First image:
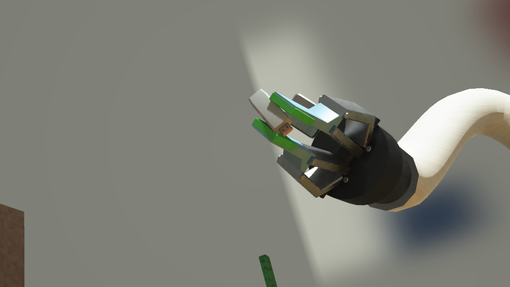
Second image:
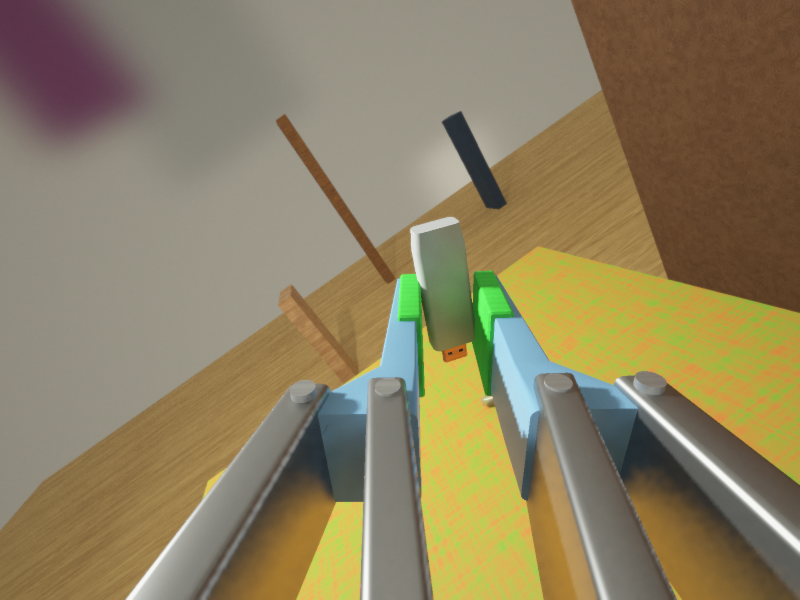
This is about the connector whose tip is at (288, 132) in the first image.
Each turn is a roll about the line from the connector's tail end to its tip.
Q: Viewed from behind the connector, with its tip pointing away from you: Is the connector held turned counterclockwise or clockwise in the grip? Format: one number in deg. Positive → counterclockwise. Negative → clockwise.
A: +15
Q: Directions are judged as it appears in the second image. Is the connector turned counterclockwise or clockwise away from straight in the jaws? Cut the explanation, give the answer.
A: Counterclockwise
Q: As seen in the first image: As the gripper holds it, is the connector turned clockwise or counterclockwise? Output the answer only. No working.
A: Clockwise
